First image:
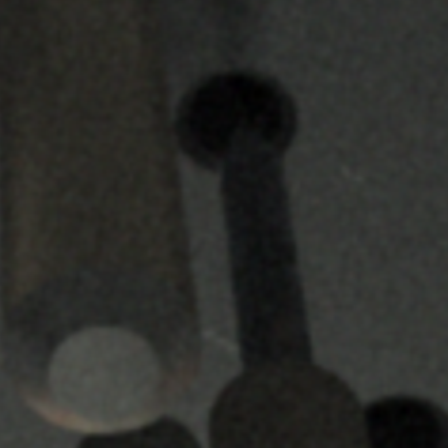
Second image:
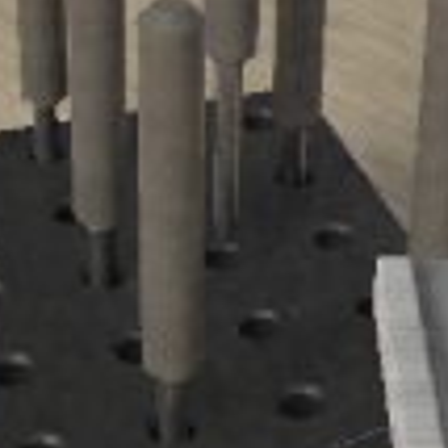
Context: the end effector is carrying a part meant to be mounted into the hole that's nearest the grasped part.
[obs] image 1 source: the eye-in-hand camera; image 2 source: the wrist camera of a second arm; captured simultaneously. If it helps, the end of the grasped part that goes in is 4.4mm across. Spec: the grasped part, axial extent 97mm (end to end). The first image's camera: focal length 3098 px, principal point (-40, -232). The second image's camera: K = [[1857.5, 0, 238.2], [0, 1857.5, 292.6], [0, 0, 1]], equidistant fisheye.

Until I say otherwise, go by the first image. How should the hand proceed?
It's lined up and straight, so guide it straight in.
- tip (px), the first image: (244, 123)
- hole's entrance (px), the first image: (236, 122)
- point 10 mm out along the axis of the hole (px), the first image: (248, 194)
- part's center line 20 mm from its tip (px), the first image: (264, 270)
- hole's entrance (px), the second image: (220, 255)
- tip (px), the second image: (225, 247)
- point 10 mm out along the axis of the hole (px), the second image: (220, 206)
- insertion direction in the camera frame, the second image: [-0.02, 0.81, 0.59]
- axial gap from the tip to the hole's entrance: 1.6 mm
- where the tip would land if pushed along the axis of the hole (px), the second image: (225, 255)
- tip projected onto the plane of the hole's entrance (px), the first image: (242, 112)
